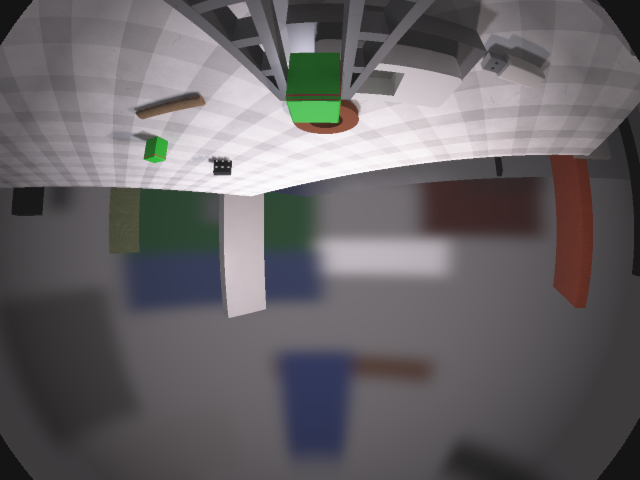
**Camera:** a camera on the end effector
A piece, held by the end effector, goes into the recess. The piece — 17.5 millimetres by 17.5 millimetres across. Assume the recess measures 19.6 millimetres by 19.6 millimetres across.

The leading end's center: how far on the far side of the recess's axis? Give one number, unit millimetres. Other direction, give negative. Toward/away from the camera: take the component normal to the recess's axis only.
-21
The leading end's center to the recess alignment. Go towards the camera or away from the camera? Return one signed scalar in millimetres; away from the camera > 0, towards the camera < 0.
+21
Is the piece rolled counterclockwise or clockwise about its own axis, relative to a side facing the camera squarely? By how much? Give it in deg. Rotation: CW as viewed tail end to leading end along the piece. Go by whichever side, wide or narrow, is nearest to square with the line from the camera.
Counterclockwise, 4°
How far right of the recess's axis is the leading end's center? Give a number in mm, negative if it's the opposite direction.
-26
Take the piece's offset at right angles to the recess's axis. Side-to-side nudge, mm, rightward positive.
26 mm
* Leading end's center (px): (316,65)
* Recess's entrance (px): (379,83)
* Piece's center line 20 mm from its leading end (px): (314,107)
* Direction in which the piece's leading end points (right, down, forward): [0.03, -1.00, -0.06]
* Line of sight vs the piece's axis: 50°
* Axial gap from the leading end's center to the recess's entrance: 5 mm
